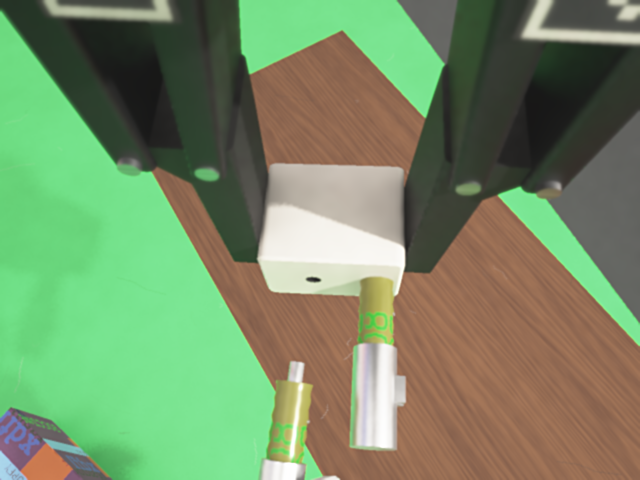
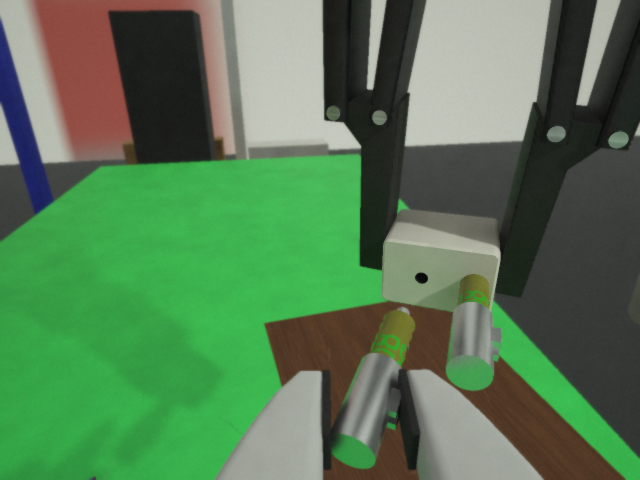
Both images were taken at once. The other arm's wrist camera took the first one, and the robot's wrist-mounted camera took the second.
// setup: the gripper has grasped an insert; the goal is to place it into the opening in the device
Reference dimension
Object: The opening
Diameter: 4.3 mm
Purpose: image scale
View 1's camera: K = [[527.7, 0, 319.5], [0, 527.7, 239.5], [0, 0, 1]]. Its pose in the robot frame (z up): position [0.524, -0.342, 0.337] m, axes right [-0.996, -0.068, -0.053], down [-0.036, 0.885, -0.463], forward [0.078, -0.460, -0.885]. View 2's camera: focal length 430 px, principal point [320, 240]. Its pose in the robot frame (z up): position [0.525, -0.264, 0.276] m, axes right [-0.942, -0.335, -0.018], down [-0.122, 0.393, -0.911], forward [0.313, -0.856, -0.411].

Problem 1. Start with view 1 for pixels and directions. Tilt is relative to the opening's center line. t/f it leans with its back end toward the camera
false
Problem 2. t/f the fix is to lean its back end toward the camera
true
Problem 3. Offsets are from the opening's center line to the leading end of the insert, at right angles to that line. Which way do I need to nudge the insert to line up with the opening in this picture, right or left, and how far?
Right, 2.5 mm
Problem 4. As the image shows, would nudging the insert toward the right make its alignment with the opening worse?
No
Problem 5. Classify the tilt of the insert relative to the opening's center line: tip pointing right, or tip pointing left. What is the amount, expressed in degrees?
3 degrees right
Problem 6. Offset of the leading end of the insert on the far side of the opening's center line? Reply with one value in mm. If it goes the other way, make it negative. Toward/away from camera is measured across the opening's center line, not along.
-1.1
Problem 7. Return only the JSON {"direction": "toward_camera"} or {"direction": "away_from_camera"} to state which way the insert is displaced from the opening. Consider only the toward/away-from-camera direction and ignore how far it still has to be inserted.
{"direction": "toward_camera"}
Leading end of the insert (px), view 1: [297, 362]
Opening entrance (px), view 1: [313, 279]
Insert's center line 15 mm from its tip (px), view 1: [289, 422]
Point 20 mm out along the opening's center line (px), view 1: [308, 349]
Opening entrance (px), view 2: [421, 278]
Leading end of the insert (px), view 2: [403, 311]
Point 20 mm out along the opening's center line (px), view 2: [412, 309]
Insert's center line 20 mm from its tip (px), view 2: [385, 358]
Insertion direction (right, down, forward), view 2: [0.33, -0.42, 0.84]
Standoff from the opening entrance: 23.9 mm
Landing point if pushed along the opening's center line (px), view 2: [414, 273]
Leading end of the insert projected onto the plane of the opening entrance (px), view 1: [304, 277]
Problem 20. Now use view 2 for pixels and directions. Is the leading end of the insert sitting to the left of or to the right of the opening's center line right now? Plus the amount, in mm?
2.6 mm left
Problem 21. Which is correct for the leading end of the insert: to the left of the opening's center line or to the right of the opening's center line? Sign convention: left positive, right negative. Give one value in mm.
2.6
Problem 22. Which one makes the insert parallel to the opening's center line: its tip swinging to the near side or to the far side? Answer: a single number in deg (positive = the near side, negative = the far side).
-7
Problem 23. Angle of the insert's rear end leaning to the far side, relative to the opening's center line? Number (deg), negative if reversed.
7
